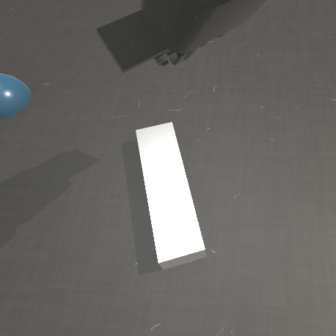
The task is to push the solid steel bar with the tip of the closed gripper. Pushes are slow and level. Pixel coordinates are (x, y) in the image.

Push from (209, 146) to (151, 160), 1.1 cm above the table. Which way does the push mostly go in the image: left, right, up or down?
left

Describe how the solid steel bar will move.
It slides, and turns counterclockwise by about 30° (seen from above).
